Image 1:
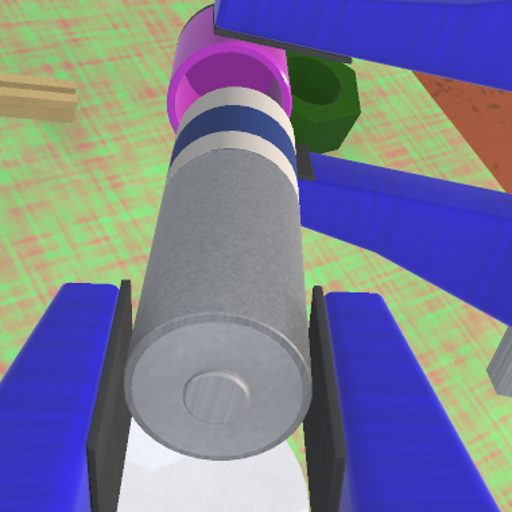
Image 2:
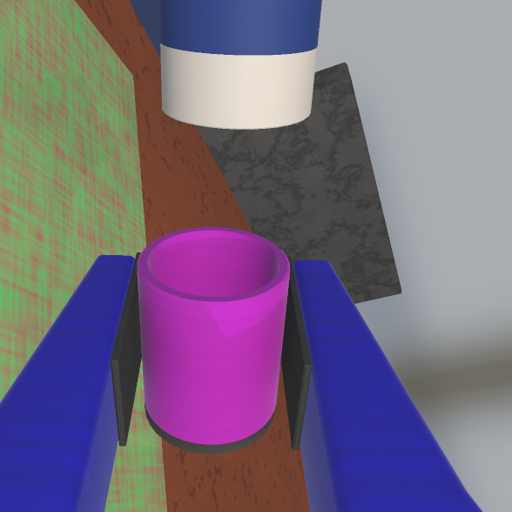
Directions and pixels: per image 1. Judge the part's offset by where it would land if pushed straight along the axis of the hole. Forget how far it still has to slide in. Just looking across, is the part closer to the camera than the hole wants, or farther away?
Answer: closer

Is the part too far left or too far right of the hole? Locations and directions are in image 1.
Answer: right

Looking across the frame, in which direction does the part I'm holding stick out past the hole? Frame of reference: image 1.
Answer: To the right.
